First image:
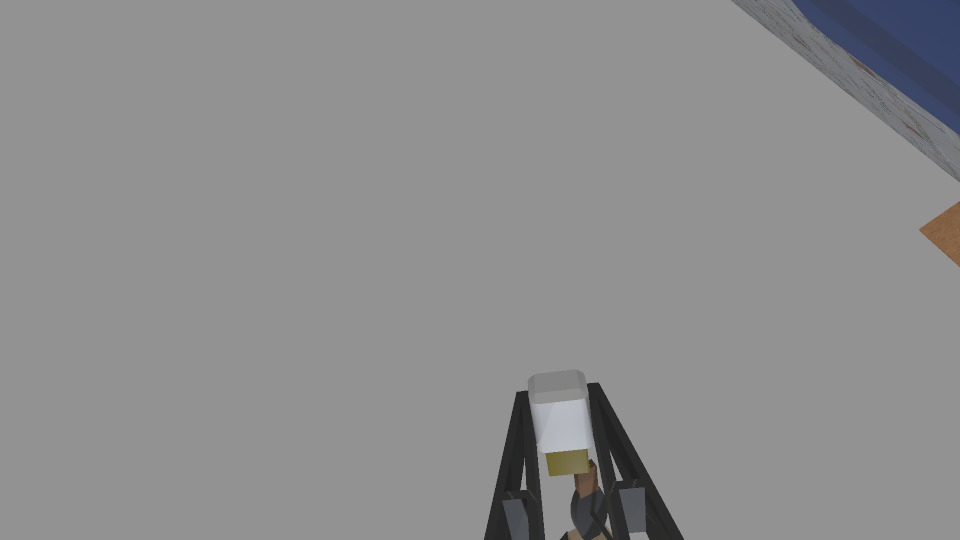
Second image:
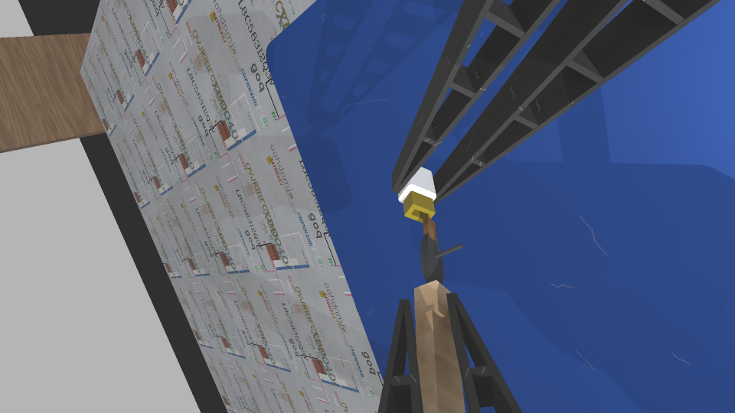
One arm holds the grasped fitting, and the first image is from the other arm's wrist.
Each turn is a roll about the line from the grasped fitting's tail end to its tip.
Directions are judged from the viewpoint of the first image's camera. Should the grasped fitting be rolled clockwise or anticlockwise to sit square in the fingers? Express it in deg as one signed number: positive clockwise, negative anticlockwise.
-29
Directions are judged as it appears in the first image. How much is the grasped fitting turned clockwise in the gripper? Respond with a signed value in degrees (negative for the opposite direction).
29
